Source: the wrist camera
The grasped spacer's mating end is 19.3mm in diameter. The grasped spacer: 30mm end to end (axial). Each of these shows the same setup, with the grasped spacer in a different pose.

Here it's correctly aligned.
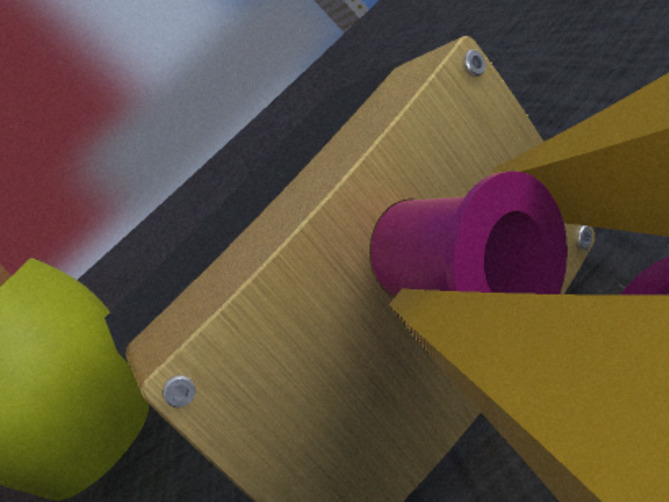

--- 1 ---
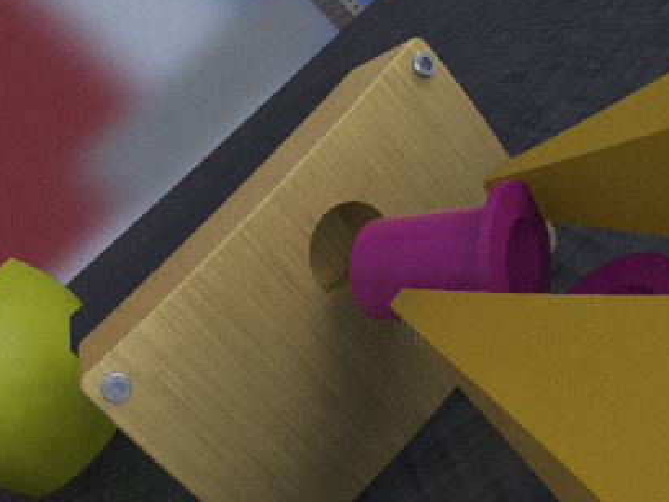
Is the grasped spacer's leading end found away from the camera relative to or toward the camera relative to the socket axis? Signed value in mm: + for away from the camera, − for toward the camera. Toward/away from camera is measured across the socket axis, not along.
3

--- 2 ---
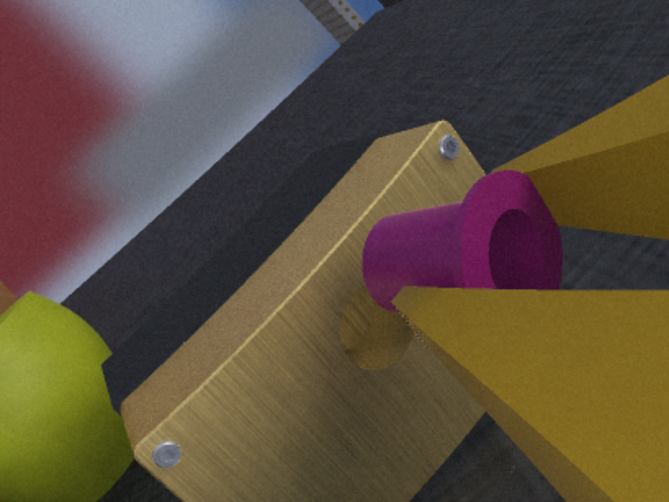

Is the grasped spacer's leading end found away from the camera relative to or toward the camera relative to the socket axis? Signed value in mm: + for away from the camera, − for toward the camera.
-6

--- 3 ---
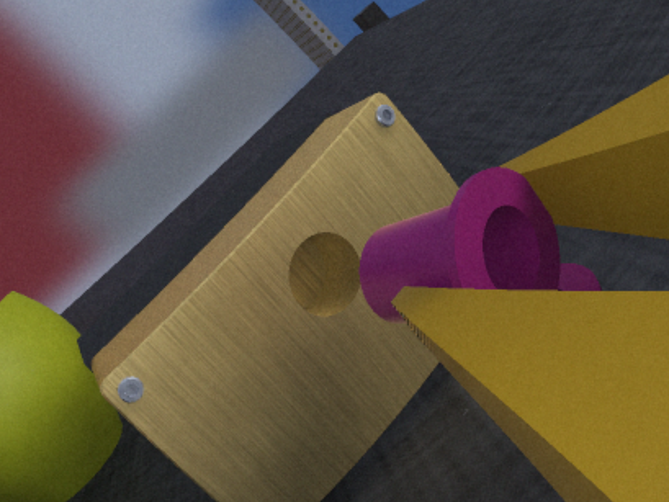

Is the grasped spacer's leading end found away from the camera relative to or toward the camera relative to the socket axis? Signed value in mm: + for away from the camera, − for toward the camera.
2

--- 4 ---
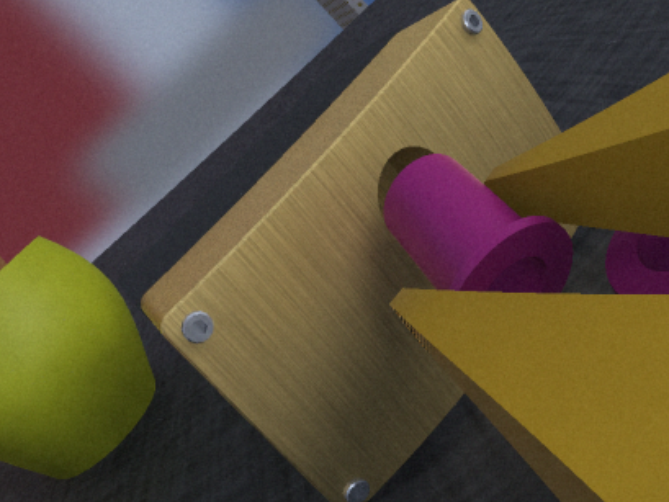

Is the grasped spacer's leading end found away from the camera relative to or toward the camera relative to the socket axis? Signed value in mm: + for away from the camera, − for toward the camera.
-2

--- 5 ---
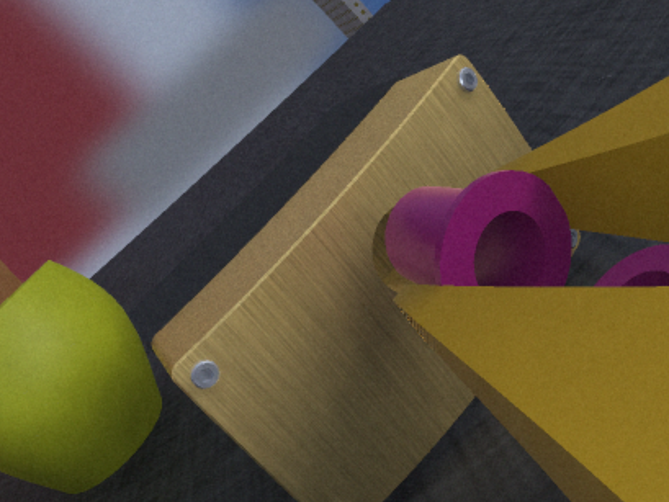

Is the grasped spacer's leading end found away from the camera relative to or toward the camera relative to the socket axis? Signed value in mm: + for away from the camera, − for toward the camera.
-4

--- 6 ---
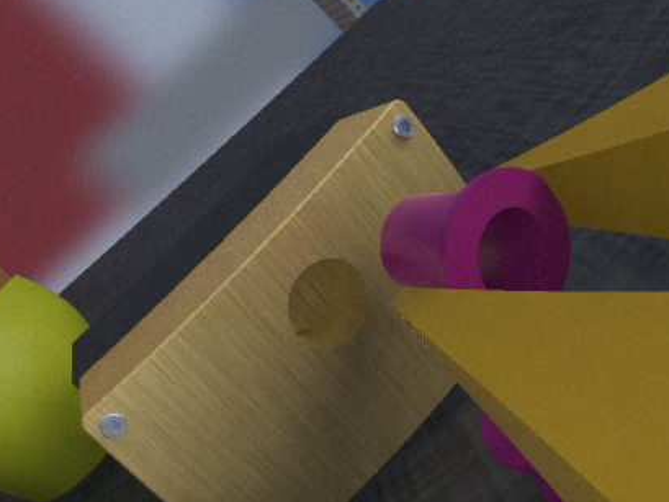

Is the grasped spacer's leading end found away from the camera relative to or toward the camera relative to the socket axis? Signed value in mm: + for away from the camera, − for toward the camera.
10

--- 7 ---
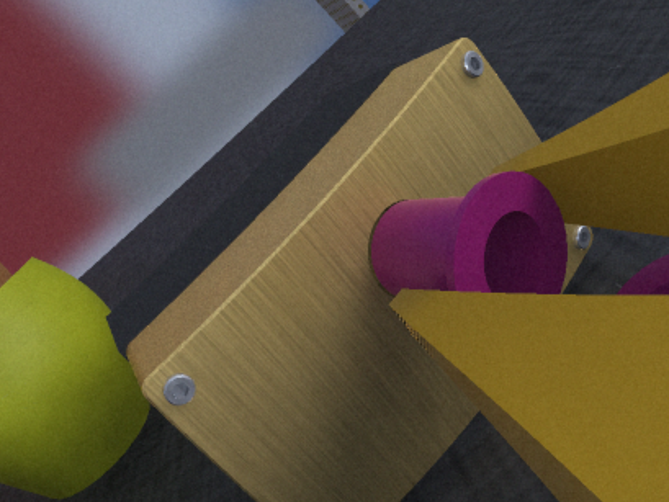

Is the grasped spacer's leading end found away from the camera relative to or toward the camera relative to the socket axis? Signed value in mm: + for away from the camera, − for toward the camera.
0
